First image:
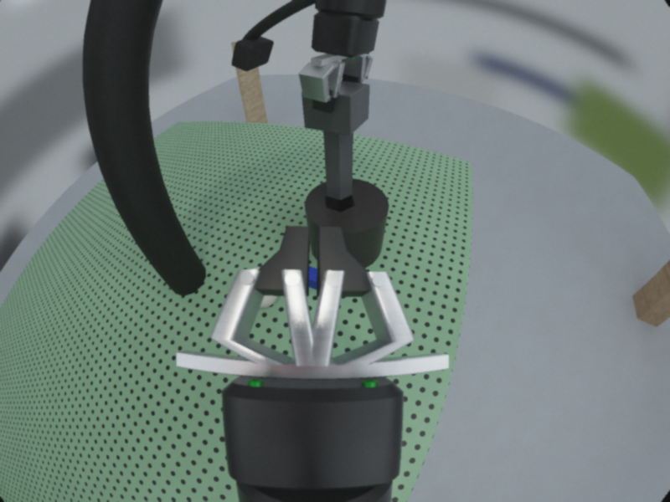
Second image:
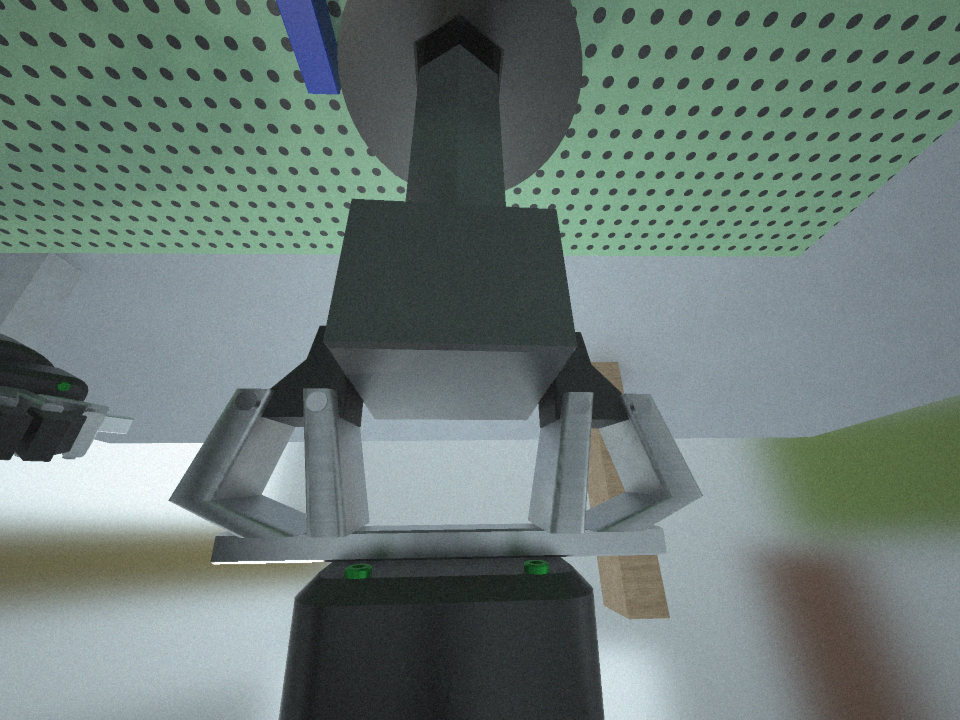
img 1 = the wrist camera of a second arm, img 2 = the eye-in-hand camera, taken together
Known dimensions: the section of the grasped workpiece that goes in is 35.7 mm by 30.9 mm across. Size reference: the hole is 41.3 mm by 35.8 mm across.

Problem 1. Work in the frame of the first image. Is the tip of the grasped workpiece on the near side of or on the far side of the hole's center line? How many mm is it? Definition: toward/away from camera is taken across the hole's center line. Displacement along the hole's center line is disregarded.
Far side, 0.3 mm

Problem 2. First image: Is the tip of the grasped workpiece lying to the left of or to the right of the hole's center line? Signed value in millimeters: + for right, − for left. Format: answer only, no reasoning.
-0.6
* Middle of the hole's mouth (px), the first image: (339, 200)
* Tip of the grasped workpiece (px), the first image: (338, 191)
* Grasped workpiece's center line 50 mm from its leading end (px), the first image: (338, 157)
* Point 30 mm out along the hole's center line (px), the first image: (339, 182)
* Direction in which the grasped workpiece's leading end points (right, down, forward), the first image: [0.03, 0.63, 0.77]
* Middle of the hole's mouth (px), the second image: (458, 76)
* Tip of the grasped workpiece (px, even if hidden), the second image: (458, 95)
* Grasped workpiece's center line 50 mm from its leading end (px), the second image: (456, 174)
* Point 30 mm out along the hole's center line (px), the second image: (457, 117)
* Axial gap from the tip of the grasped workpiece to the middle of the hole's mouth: 15.7 mm
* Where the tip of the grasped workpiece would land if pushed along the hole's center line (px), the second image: (458, 74)
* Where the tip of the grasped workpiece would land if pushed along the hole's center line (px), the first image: (339, 200)
